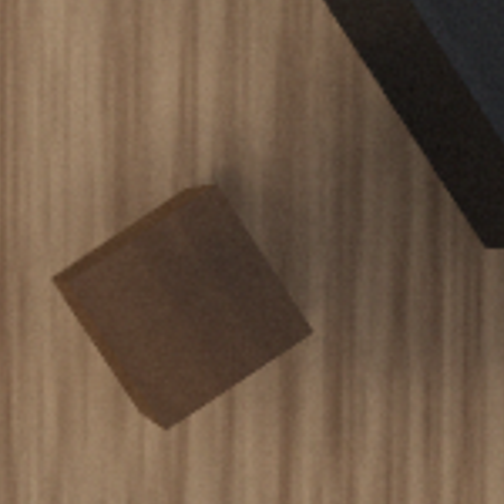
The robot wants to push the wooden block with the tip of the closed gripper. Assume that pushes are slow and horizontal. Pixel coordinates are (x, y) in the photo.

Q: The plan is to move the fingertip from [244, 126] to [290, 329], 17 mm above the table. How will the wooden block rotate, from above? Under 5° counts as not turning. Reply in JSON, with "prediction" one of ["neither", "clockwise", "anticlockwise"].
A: {"prediction": "clockwise"}
